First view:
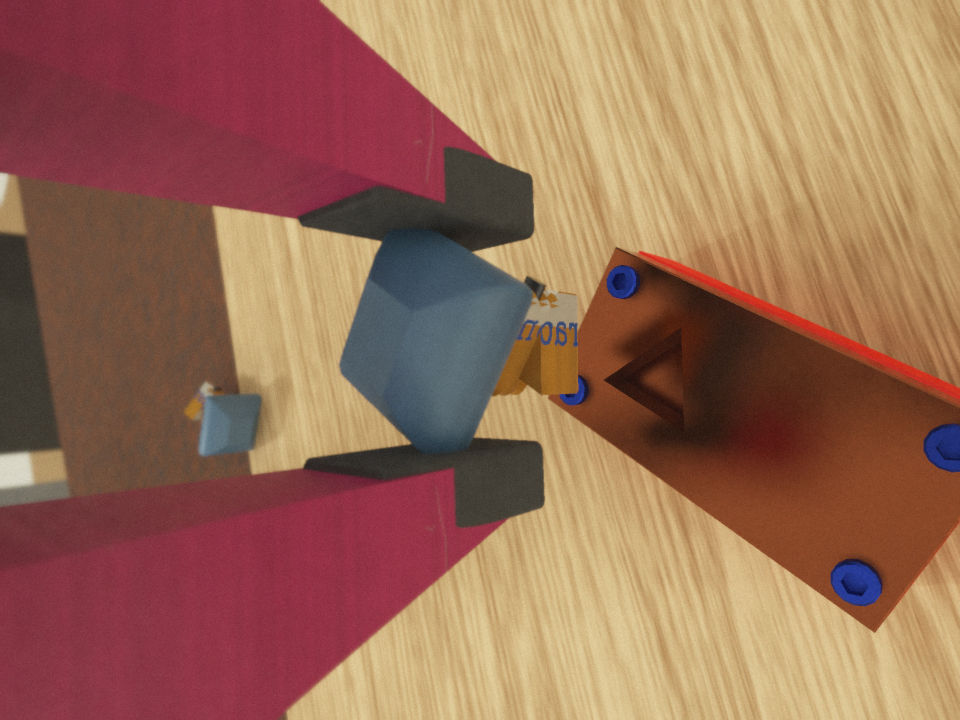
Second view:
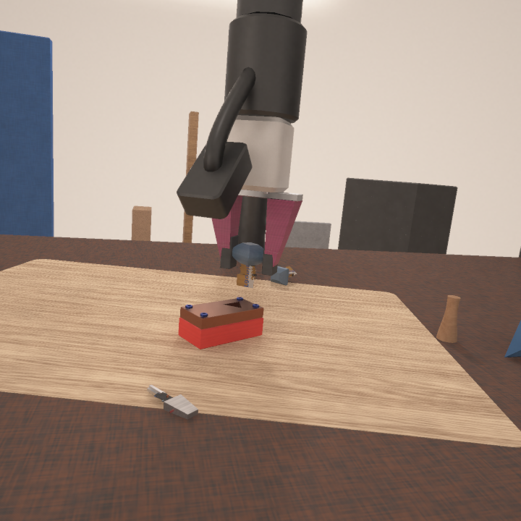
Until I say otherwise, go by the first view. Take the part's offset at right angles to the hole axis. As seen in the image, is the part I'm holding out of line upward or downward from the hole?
upward

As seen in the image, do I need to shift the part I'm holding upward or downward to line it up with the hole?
downward

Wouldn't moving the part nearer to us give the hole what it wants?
Yes

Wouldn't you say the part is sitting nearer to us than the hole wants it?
No
